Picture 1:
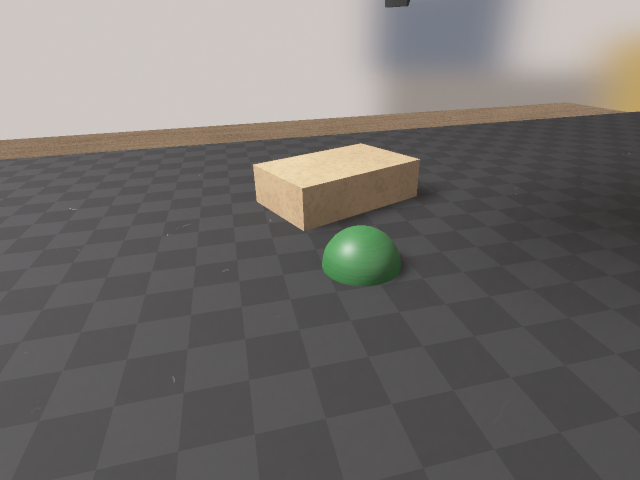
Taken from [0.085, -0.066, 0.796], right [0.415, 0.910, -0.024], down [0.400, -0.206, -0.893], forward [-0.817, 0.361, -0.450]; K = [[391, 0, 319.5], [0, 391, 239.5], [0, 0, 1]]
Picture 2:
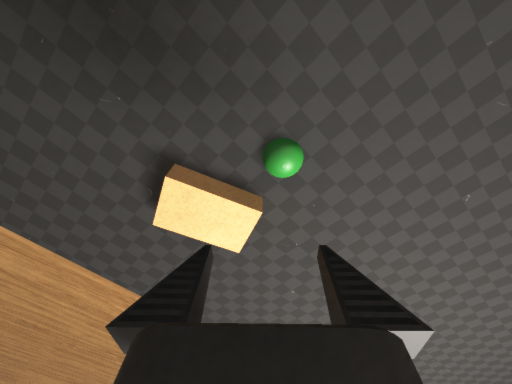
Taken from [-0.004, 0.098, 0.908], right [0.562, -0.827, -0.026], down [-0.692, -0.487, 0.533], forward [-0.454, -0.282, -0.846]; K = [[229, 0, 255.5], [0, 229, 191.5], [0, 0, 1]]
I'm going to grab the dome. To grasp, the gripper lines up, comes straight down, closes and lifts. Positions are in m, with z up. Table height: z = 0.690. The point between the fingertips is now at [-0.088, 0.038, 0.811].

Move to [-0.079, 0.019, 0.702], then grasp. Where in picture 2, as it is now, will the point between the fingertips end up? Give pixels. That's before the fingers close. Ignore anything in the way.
[284, 172]

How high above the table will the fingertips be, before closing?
0.012 m

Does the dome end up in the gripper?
No
